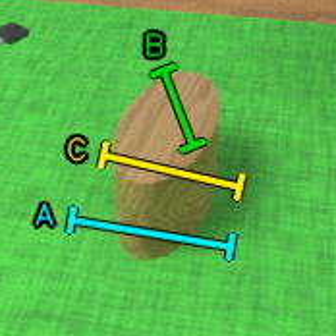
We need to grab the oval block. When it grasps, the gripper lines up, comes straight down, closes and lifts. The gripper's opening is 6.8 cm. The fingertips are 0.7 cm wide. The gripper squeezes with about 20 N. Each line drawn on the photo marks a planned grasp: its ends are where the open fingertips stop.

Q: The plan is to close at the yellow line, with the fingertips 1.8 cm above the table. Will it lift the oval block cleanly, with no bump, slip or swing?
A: Yes.
